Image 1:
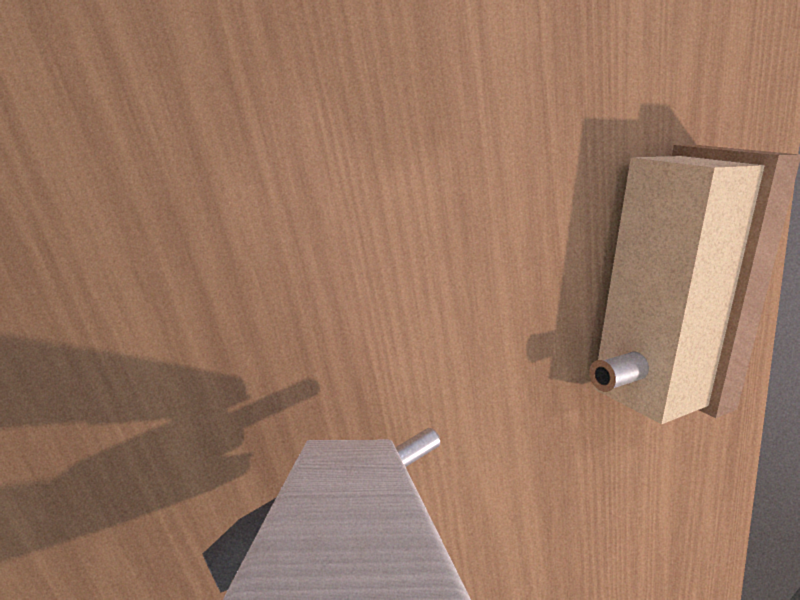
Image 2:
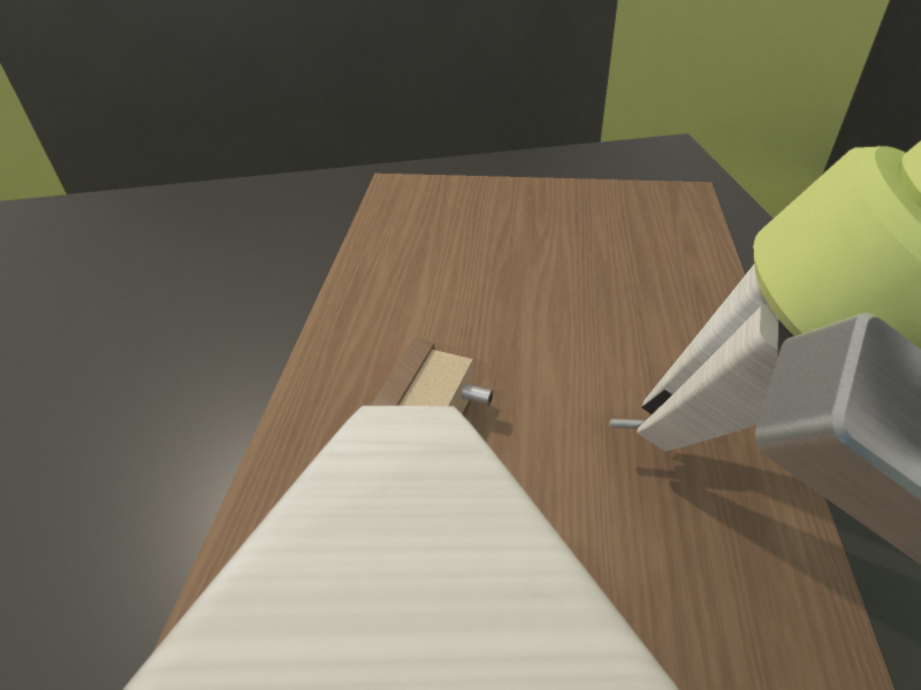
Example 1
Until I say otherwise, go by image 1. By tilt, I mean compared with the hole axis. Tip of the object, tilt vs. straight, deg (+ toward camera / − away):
7°
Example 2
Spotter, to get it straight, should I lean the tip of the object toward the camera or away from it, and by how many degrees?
Away from the camera, 7°
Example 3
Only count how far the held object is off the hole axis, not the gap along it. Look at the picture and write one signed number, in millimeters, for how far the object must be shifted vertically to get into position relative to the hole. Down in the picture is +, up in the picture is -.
-1.5 mm
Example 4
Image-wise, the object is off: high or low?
Low
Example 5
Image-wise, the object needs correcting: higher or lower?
Higher
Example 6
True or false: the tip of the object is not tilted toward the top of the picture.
False
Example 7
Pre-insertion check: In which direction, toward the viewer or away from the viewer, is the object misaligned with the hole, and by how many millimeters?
Toward the viewer, 5.9 mm
